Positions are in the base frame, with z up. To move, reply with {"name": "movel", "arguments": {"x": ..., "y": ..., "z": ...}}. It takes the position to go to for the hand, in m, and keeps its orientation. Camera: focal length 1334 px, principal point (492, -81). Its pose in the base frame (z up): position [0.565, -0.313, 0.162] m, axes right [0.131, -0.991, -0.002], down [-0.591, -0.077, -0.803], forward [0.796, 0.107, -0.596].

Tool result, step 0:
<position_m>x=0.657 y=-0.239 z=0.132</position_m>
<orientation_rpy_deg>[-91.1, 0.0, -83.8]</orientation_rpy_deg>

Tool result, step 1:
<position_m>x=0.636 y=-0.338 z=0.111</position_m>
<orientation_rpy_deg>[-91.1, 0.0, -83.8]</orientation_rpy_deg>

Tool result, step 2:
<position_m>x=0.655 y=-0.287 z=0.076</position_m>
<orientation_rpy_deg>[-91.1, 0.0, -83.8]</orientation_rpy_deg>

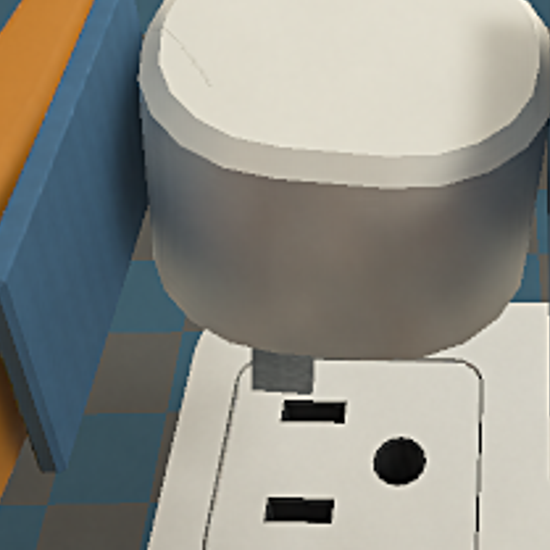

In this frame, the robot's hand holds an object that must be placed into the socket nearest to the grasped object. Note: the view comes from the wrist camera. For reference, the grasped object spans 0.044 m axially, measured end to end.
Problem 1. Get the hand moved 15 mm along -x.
{"name": "movel", "arguments": {"x": 0.640, "y": -0.287, "z": 0.076}}
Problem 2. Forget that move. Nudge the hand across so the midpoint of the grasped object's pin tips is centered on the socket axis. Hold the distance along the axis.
{"name": "movel", "arguments": {"x": 0.654, "y": -0.287, "z": 0.076}}
